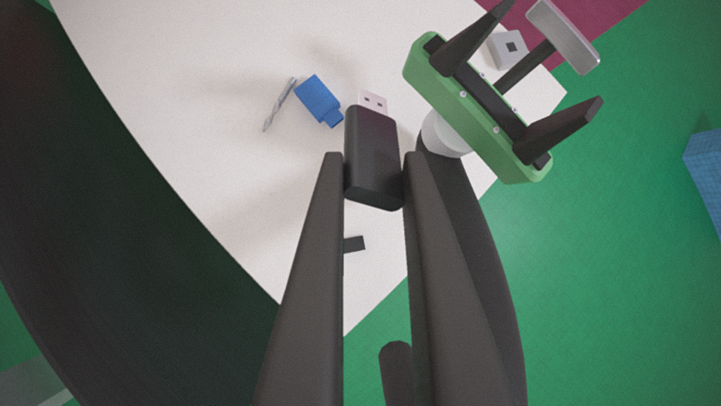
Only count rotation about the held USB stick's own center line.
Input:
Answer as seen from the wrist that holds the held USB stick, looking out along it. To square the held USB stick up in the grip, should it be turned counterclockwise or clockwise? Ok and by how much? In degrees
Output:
Counterclockwise, 28°
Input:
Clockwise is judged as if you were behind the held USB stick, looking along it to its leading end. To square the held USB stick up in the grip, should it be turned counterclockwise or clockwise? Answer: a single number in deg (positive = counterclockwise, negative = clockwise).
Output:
28
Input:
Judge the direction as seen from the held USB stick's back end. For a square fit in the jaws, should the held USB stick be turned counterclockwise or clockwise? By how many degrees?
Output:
Counterclockwise, 28°
